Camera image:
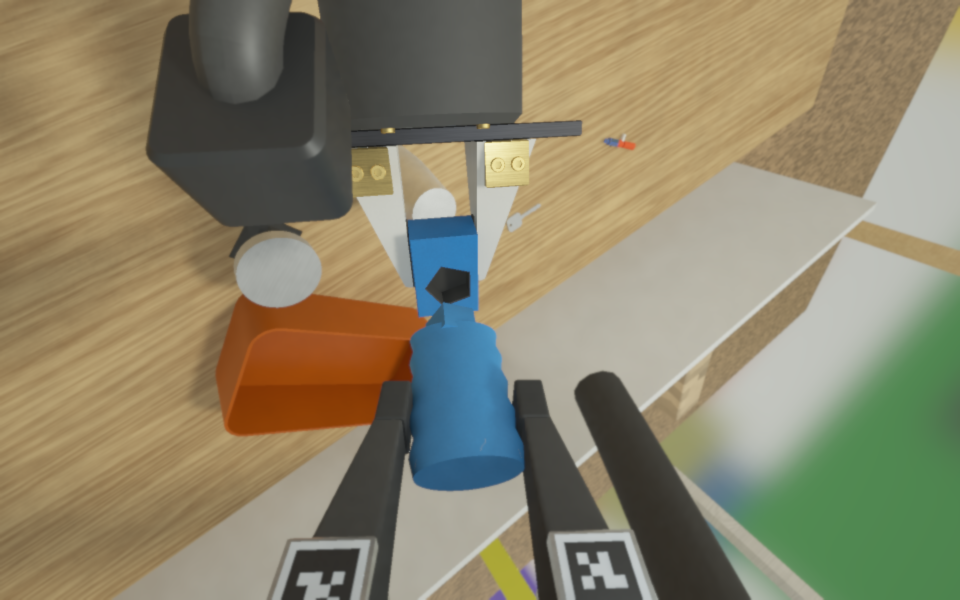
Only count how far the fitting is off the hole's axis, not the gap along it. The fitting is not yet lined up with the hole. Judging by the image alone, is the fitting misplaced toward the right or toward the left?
Toward the left
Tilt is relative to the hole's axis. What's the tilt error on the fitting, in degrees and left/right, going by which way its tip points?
3° right
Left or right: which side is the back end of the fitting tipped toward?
Left
